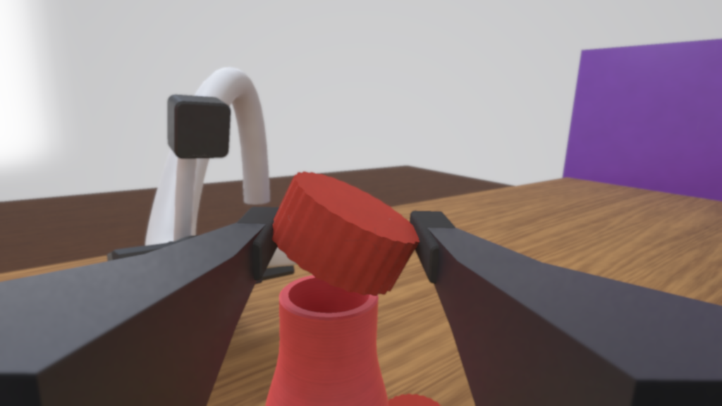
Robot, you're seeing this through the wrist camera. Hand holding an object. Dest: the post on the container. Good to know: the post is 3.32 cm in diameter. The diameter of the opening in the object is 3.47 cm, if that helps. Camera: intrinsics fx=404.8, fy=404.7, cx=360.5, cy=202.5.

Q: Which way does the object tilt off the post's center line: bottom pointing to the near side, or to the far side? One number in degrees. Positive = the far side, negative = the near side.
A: 3

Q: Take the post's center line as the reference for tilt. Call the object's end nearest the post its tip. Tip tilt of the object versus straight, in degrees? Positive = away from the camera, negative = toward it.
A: +3°

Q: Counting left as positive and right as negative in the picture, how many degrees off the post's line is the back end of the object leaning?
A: -25°

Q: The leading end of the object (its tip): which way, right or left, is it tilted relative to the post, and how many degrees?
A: Left, 25°

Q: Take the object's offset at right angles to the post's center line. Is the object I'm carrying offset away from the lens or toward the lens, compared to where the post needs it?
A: It's offset toward the lens.

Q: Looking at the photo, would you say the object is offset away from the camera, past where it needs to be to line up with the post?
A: No

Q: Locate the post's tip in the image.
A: (329, 292)

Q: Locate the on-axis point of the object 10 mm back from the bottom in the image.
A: (349, 223)

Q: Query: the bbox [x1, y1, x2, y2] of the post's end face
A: [281, 273, 376, 317]

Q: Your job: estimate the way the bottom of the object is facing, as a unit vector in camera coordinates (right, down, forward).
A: [-0.45, 0.86, 0.23]

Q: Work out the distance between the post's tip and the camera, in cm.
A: 14.0 cm

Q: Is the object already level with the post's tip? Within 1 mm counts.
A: No

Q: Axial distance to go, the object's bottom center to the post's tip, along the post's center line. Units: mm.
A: 19.9 mm

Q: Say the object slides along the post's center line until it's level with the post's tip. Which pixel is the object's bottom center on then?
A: (332, 315)

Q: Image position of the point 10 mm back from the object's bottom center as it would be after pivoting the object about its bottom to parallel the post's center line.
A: (334, 220)

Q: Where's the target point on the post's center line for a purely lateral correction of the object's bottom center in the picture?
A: (330, 236)
